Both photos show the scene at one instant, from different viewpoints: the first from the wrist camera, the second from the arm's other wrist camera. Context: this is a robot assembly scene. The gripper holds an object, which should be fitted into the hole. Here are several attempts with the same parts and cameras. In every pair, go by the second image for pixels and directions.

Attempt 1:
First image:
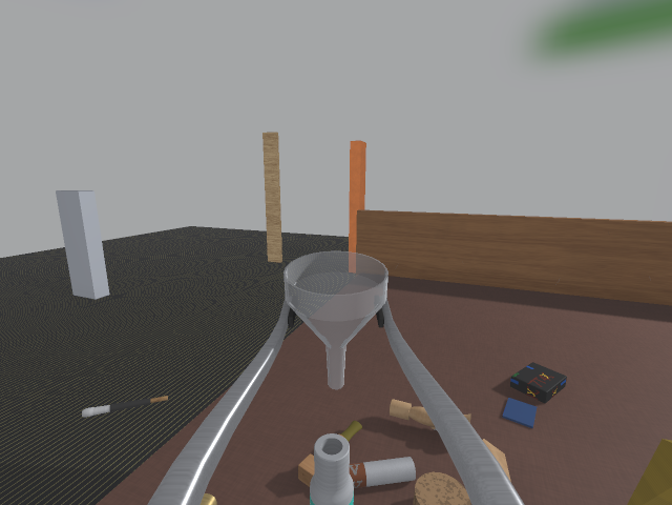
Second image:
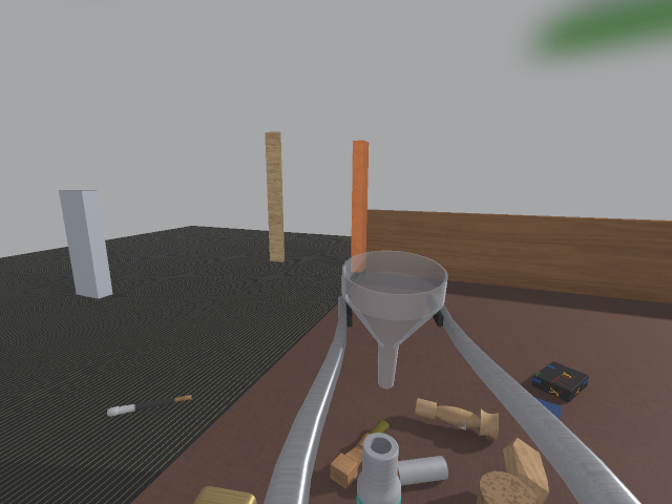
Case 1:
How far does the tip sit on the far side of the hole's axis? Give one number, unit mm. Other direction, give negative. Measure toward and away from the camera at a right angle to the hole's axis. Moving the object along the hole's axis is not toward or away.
4
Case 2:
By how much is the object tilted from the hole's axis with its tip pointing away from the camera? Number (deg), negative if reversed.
10

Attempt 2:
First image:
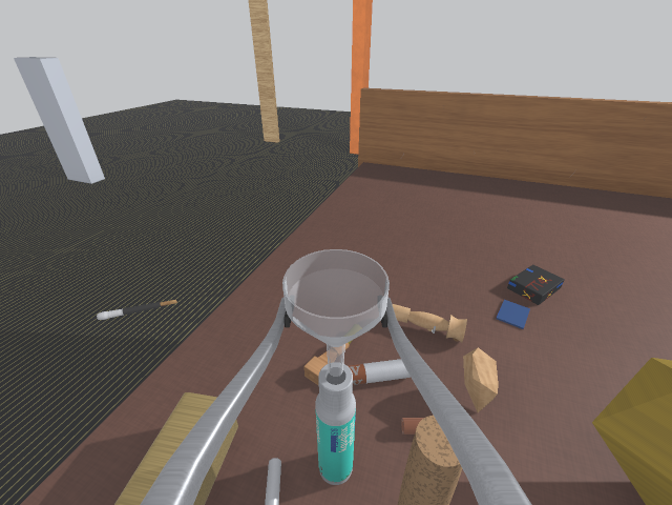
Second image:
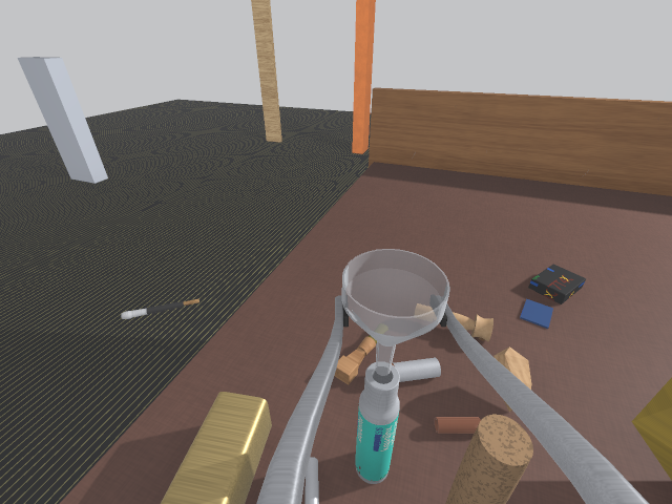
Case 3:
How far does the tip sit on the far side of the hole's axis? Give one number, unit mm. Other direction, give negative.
1
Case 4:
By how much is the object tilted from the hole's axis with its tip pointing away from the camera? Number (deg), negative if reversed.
3
